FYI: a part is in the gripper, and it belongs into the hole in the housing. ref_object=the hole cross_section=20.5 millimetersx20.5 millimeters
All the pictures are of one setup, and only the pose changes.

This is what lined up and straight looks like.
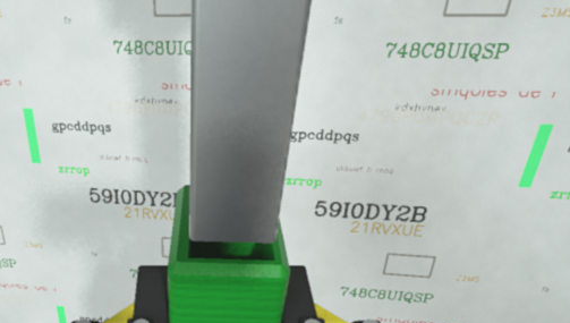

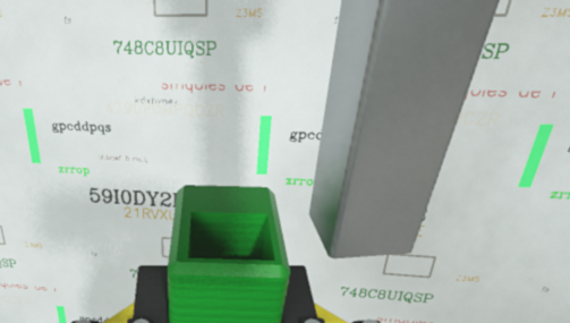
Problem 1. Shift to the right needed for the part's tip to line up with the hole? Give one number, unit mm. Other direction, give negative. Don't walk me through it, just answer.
-31
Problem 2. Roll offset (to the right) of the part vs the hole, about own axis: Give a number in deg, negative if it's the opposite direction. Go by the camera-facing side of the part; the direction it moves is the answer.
6

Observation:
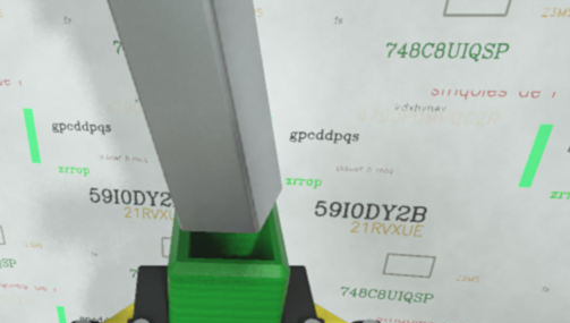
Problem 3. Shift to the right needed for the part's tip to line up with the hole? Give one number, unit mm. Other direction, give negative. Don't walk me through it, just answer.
0
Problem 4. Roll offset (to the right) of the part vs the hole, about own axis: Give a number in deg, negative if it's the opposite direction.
-23
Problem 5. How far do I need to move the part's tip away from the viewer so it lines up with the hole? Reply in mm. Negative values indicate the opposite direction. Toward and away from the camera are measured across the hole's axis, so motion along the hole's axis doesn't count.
0

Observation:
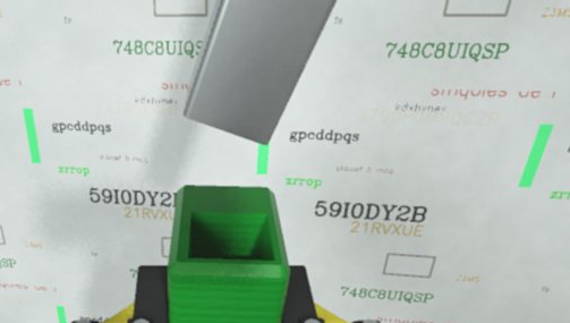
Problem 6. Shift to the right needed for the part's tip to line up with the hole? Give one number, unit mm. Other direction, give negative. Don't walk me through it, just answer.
3
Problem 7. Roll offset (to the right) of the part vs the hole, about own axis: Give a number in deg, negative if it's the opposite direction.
-1
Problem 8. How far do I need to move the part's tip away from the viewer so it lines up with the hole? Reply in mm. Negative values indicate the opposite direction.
-10

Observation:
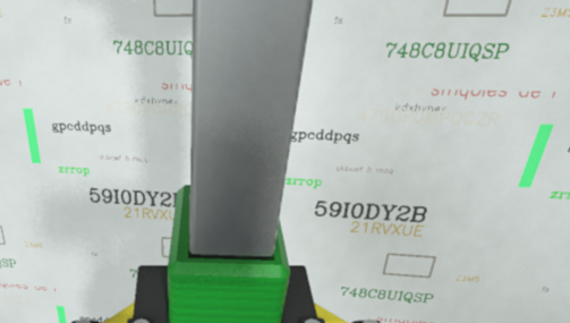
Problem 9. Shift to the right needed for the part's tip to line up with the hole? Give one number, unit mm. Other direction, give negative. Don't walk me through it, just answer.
0
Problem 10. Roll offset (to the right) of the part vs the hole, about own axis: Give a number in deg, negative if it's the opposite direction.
0
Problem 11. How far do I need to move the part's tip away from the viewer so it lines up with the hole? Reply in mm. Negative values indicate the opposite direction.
0

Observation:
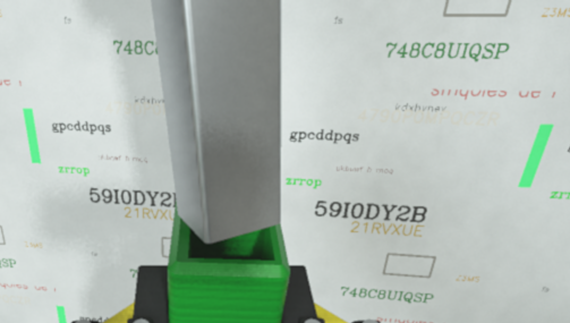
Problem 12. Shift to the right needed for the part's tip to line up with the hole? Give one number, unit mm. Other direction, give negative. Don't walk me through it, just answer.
1
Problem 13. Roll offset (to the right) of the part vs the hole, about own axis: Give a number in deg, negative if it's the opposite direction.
24
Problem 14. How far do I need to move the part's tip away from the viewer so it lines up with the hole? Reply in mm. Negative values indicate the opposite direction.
-1

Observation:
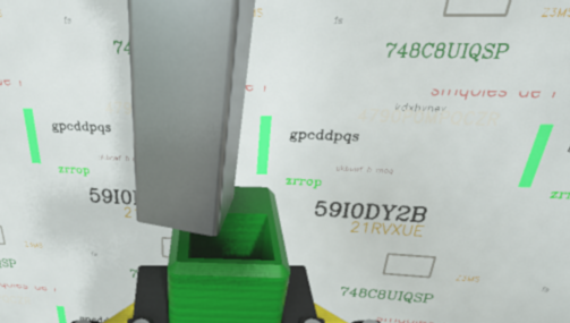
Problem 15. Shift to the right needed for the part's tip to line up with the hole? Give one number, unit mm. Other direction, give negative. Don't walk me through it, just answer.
11
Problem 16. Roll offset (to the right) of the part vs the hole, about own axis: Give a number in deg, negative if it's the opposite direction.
-13
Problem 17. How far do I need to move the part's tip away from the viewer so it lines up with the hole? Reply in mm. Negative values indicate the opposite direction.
-1

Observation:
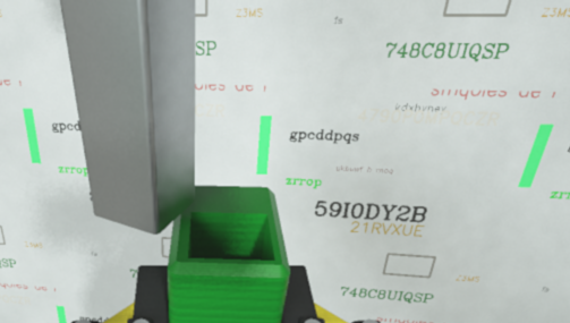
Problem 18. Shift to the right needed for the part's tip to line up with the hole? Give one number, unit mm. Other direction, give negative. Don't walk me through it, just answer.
22
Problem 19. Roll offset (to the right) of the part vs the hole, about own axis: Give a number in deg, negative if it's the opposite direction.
-27
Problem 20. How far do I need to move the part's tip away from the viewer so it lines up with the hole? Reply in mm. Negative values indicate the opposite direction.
-9
